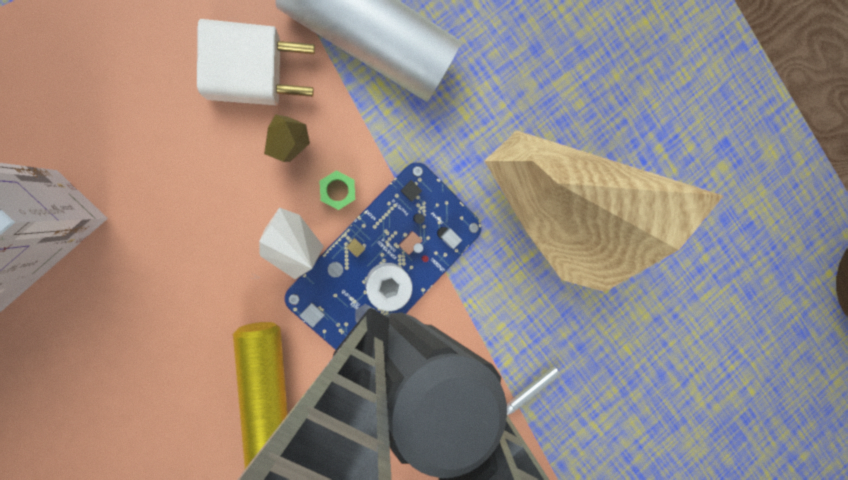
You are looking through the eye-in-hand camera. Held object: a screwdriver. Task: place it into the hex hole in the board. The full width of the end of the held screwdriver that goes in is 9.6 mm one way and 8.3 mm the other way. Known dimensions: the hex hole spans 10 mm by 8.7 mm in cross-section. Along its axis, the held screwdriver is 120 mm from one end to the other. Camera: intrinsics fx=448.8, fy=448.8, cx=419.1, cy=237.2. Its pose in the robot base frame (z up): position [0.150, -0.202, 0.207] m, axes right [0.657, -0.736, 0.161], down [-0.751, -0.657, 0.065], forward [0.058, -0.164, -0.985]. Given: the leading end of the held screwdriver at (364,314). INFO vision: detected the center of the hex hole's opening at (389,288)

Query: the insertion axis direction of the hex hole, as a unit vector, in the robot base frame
[0.00, 0.00, -1.00]

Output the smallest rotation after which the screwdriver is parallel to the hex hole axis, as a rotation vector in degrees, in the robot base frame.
[-2, -7, 0]

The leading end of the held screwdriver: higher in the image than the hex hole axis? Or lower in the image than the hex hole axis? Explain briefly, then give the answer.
Leading end at (364,314), hex hole at (389,288)
Gap along the axis ≈ 12.0 mm
Pushed straight in, it lands at (363,308)
Its miss has a component of 19.2 px toward the bottom of the picture
Scale that way ≈ 2.12 px/mm
Offset = 19.2 / 2.12 = 9.1 mm
Answer: Lower

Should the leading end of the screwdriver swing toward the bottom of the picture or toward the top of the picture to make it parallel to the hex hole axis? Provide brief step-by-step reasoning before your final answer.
Leading end at (364,314)
50 mm back along its center line: (385,339)
If it were straight, that would be at (371,350)
The difference has a component of 9.9 px toward the top of the picture
At about 2.98 px/mm, that's 9.9 / 2.98 = 3.3 mm
Its rear end leans asin(3.3 / 50) = 4° that way, so its leading end points toward the bottom of the picture
Answer: Up

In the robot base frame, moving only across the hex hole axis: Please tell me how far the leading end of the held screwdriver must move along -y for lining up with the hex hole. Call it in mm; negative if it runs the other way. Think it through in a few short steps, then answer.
Move right ≈ 12.1 mm, along [0.67, -0.75, 0.00]
Move toward the bottom of the picture ≈ -9.1 mm, along [-0.75, -0.67, 0.00]
y: 12.1 × -0.75 + -9.1 × -0.67 = -3.0 mm
Answer: 3.0

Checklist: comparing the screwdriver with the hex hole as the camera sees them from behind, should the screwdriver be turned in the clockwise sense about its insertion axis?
Yes

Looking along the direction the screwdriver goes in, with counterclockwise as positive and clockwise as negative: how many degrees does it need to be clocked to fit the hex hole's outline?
-12°
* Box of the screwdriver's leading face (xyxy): [356, 305, 373, 323]
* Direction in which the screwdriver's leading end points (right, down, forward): [-0.26, 0.00, 0.97]
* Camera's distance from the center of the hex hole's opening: 21.2 cm
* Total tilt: 7°
